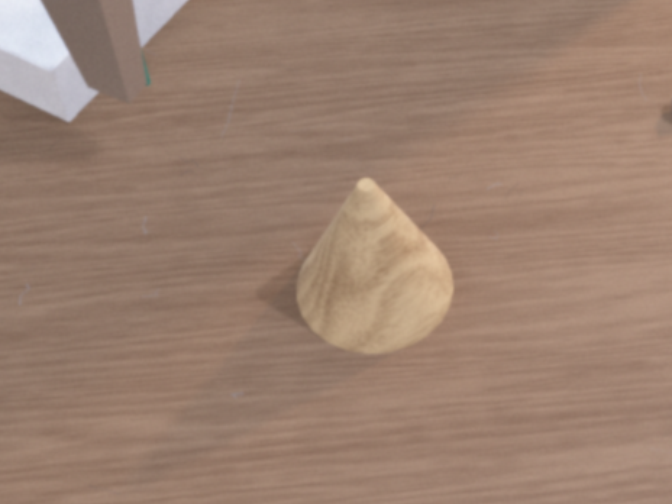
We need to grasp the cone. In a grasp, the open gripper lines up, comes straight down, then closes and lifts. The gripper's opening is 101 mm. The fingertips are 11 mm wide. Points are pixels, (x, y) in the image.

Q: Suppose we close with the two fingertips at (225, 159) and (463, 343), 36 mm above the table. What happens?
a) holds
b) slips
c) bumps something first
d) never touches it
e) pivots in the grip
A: b
